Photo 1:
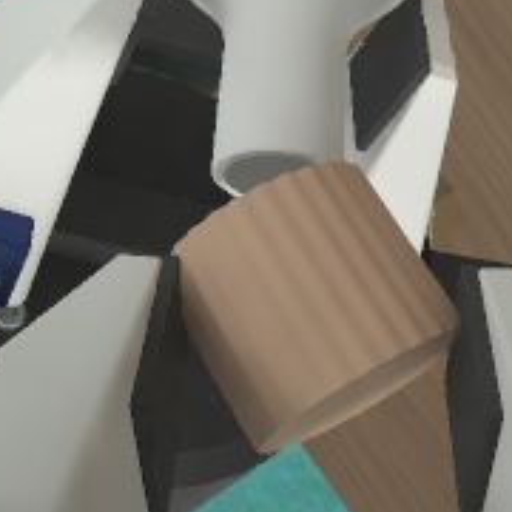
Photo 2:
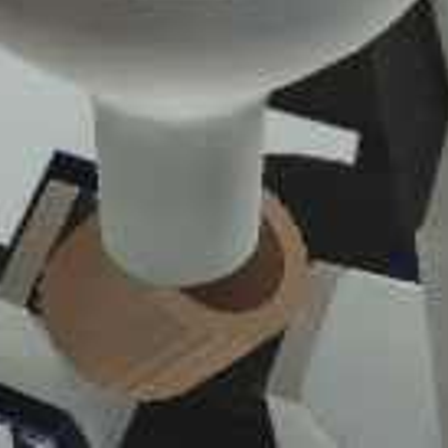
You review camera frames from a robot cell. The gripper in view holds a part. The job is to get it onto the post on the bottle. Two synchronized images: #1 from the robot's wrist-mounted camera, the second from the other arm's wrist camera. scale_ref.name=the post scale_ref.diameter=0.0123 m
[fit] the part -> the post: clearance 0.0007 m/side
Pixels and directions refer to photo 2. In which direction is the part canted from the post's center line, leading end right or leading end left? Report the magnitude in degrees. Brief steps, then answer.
Leading end at (217, 244)
10 mm back along its center line: (160, 288)
If it were straight, that would be at (215, 313)
The difference has a component of 55.0 px left
At about 11.0 px/mm, that's 55.0 / 11.0 = 5.0 mm
Its rear end leans asin(5.0 / 10) = 30° that way, so its leading end points right
=> 30° right
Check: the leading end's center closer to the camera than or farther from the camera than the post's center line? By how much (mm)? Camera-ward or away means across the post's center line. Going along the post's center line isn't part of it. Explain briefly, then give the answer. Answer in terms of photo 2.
Photo 2: leading end at (217, 244), post at (179, 231)
Photo 1: leading end at (263, 229), post at (277, 179)
Let g be the gap along the axis, d the offset away from photo 2's camera, and s the offset to the right in photo 2
s ≈ 3.1 mm
In photo 2 it looks 1.2 mm out along the axis: 0.69 g - 0.73 d + 0.02 s = 1.2
In photo 1 it looks 4.3 mm out along the axis: 0.9 g - 0.4 d - 0.15 s = 4.3
Solving: g = 7.9 mm, d = 5.9 mm
=> 5.9 mm farther
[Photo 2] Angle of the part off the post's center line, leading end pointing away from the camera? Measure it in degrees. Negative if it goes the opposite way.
-12
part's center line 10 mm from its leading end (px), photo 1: (325, 330)
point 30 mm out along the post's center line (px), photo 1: (261, 504)
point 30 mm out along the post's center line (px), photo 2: (179, 430)
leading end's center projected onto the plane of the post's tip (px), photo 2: (219, 182)
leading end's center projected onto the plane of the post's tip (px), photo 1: (268, 146)
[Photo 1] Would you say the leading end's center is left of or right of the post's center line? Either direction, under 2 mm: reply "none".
none
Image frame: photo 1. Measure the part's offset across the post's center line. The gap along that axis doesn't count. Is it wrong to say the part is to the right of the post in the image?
Yes
